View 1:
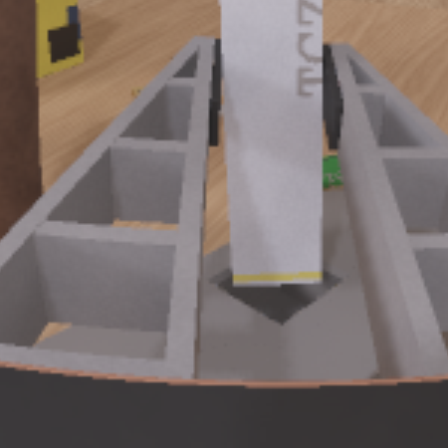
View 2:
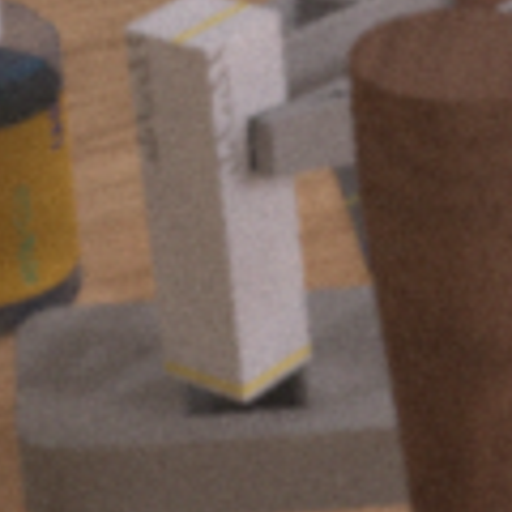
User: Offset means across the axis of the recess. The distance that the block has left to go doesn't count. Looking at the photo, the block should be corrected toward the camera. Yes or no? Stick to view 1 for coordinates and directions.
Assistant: Yes
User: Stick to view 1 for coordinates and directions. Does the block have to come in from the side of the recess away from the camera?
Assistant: Yes
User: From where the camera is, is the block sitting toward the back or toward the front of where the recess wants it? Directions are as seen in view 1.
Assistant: back
